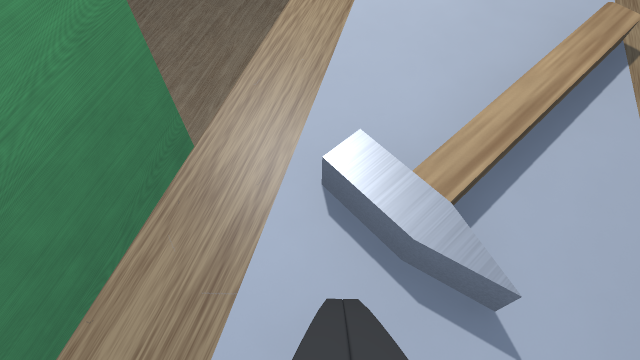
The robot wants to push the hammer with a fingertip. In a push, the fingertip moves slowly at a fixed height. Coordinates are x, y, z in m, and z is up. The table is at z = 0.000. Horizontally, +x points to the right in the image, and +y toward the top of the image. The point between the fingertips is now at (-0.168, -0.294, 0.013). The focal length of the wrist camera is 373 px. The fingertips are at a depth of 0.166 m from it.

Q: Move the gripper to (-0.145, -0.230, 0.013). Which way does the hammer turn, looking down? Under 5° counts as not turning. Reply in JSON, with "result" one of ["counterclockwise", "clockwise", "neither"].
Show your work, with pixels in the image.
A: The push goes from (342, 304) to (380, 182).
In the image, it goes mostly up.
The center of mass is at (419, 192).
The push's line passes left of the center of mass.
Pushing up, left of the center of mass, turns it clockwise.
Answer: {"result": "clockwise"}

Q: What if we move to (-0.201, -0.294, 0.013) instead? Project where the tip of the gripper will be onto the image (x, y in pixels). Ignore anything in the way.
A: (267, 304)
